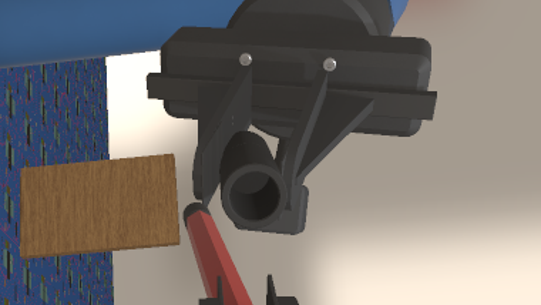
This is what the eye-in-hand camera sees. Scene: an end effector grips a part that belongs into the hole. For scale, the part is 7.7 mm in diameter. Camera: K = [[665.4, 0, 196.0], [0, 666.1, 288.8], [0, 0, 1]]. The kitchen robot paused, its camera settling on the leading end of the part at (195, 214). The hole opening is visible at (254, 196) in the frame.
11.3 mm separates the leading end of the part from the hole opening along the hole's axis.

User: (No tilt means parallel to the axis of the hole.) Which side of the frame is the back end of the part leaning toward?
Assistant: Right
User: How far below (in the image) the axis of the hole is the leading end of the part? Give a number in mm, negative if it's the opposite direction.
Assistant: +2.4
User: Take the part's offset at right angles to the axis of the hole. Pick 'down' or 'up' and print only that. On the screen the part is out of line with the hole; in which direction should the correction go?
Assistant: up
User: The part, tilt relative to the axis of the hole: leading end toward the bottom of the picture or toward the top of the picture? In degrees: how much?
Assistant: 1° down
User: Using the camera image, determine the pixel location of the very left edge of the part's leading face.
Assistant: (185, 214)
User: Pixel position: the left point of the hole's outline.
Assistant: (229, 196)
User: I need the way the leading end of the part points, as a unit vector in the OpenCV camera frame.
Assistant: [-0.09, -0.35, 0.93]
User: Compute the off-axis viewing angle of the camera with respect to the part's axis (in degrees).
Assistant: 15
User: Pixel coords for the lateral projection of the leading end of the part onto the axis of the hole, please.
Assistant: (256, 206)
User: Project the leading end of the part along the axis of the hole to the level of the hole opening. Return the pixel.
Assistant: (196, 204)
